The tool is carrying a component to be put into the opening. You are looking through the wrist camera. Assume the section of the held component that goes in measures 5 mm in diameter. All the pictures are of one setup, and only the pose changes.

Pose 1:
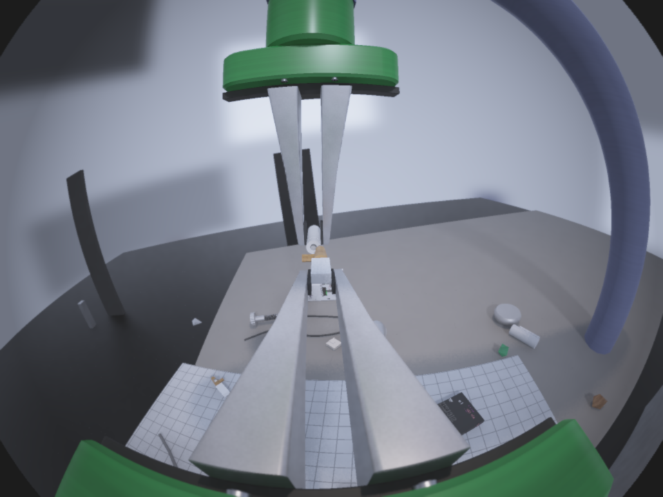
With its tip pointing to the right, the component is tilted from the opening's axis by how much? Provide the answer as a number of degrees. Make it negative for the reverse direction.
0
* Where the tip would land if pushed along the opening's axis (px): (320, 247)
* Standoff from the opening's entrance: 0.0003 m

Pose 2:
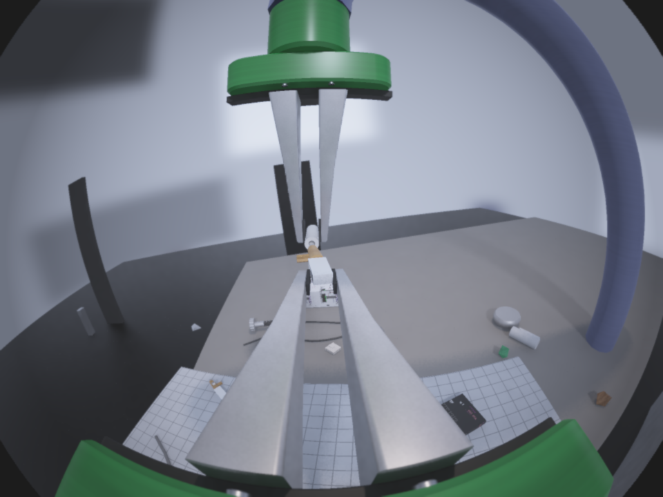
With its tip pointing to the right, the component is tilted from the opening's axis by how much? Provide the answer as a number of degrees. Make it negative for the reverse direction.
-9
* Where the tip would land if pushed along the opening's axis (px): (311, 243)
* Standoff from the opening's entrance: 0.0073 m

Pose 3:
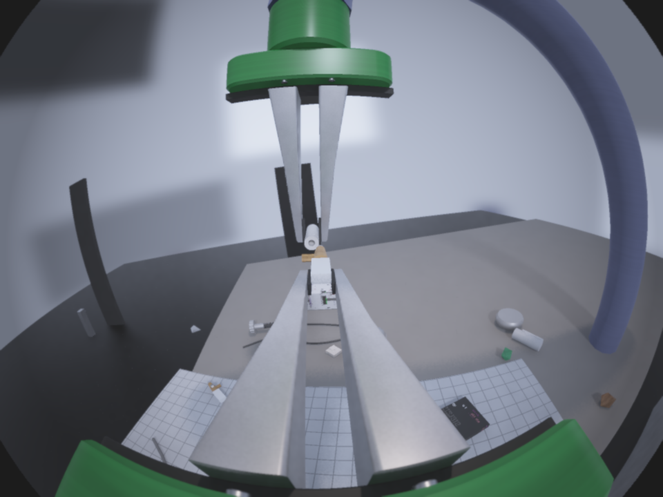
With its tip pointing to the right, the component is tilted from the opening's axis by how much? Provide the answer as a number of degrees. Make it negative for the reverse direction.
0
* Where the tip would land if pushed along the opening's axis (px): (320, 246)
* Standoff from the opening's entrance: 0.0025 m

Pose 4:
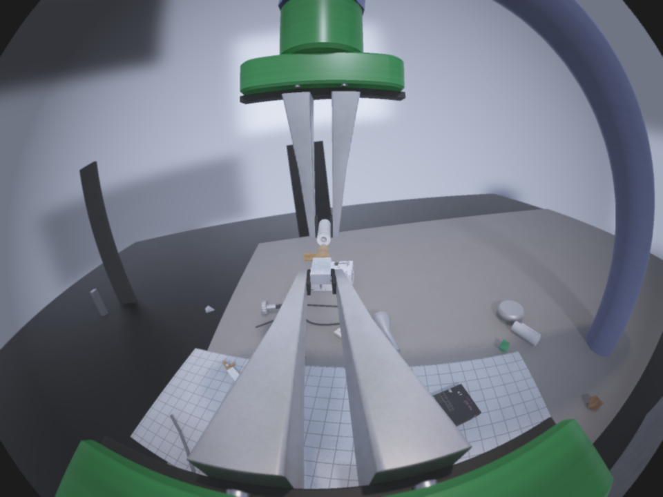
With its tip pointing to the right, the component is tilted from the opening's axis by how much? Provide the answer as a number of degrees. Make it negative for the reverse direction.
1
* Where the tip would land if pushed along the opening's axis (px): (324, 237)
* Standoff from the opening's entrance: 0.0179 m

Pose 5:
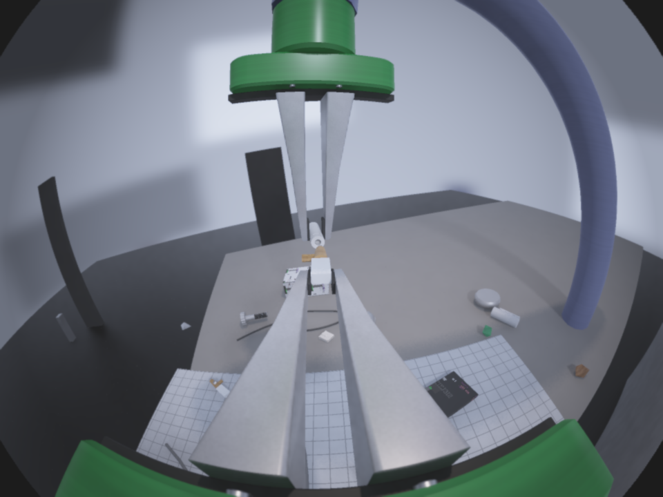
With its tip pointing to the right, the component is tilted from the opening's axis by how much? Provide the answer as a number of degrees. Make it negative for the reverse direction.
6
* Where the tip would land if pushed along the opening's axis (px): (317, 240)
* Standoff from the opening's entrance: 0.0142 m

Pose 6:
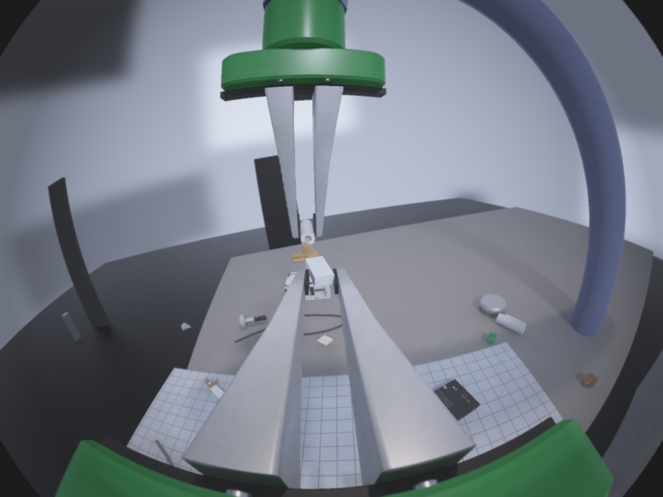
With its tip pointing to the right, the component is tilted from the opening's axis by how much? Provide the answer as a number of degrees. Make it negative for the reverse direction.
-11
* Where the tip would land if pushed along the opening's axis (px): (303, 238)
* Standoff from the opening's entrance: 0.0121 m

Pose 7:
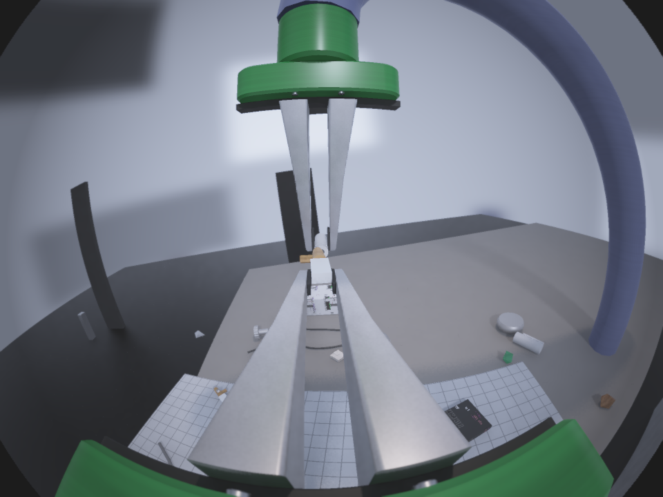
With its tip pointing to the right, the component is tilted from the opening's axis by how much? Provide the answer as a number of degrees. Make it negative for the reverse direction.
-3
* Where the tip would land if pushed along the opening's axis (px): (317, 247)
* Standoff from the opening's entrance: 0.0056 m

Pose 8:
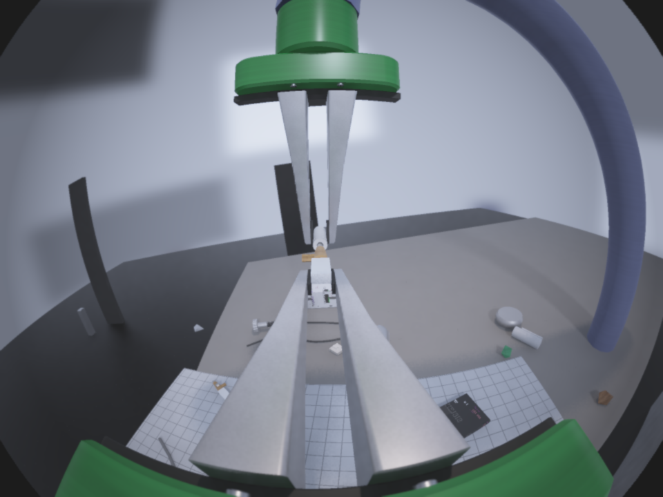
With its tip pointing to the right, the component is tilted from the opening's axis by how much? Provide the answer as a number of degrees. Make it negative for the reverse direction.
0
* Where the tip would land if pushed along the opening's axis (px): (320, 245)
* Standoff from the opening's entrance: 0.0058 m
